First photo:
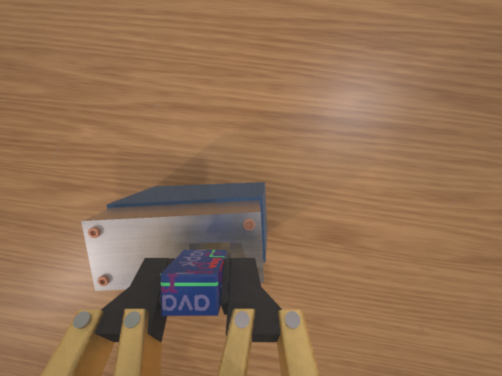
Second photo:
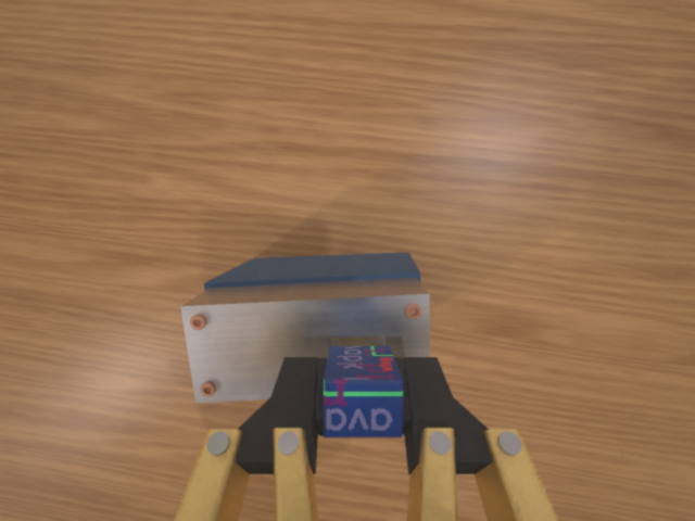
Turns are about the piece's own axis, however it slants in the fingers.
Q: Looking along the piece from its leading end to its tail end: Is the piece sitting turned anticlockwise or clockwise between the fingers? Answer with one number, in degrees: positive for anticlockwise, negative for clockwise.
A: 0
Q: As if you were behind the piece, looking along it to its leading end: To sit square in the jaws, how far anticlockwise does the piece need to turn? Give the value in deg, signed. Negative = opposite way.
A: 0
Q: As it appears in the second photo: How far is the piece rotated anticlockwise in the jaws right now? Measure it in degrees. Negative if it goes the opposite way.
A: 0
